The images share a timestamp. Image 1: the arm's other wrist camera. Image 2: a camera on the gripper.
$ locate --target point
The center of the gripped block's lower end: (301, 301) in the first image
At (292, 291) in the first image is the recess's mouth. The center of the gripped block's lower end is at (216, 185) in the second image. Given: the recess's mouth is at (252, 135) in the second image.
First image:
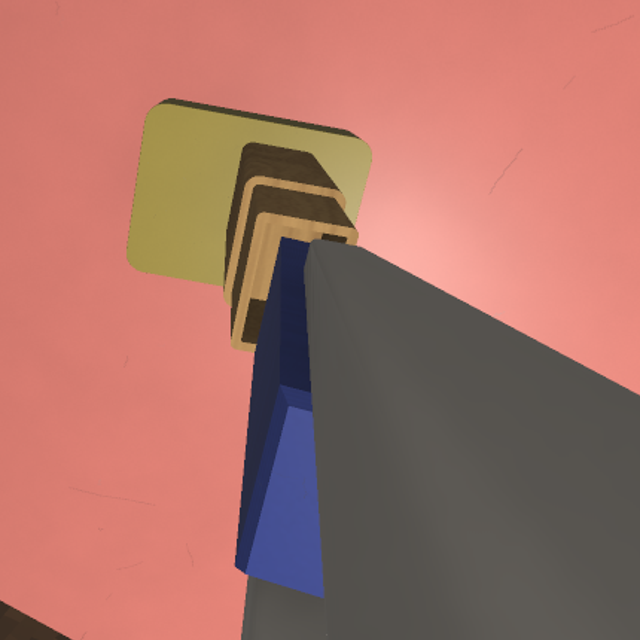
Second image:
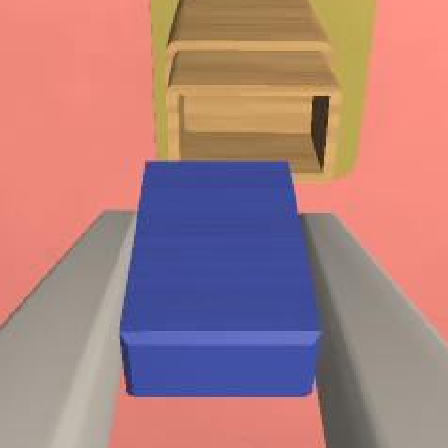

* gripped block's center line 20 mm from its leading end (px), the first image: (308, 398)
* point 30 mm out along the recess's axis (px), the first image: (322, 417)
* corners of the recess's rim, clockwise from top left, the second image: (177, 94), (330, 96), (322, 174), (179, 172)
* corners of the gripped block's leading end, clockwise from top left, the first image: (286, 240), (344, 253), (316, 359), (261, 346)
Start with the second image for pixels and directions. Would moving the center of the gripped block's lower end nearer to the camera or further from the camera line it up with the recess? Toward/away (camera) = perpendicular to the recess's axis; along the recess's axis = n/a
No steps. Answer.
nearer
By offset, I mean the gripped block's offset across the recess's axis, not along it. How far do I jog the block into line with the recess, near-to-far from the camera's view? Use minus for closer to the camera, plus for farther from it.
-1 mm
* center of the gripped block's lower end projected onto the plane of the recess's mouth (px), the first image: (290, 261)
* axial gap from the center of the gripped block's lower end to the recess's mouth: 1.4 cm
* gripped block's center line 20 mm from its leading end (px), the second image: (218, 283)
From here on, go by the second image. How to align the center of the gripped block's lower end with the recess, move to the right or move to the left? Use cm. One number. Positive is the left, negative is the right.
-0.6
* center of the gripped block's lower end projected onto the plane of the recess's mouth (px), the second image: (217, 143)
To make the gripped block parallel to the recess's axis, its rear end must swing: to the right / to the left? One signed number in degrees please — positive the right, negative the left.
-1
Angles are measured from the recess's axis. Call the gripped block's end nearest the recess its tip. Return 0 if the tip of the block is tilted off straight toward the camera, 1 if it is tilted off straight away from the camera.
0
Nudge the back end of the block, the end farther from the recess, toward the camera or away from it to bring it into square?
Toward the camera
